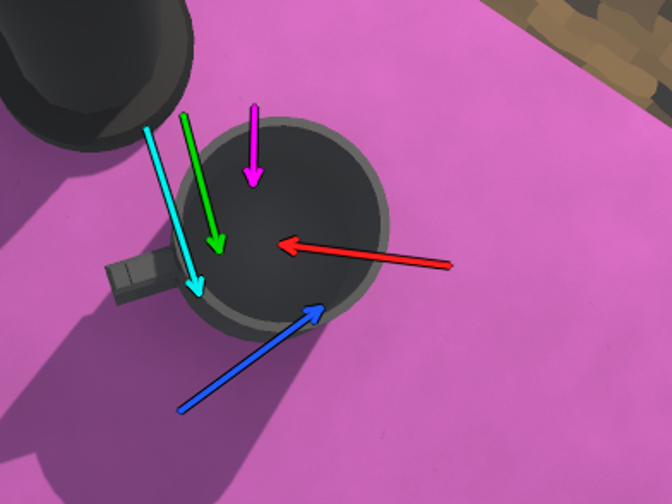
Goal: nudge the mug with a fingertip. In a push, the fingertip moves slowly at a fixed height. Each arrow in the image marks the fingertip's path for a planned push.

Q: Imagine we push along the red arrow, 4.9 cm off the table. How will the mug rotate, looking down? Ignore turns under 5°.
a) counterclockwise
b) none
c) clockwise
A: b
